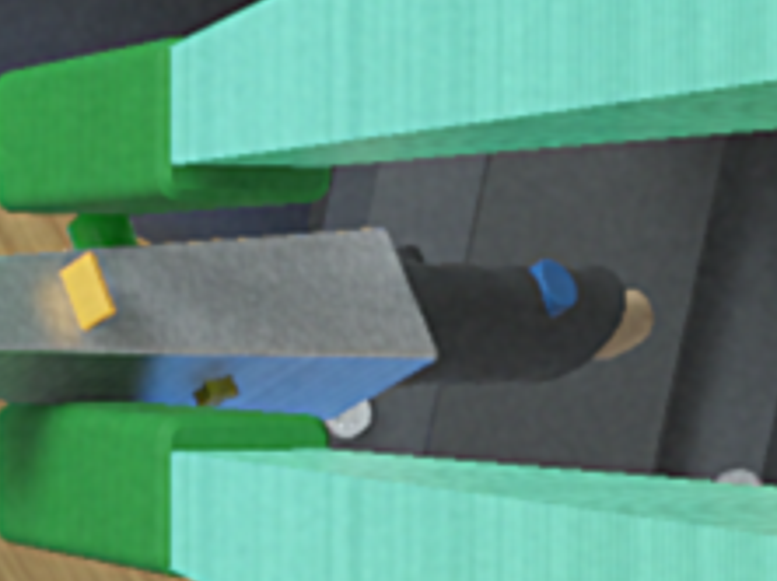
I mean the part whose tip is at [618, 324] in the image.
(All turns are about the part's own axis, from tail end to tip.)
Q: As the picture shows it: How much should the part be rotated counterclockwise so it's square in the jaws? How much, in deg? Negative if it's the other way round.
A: -27
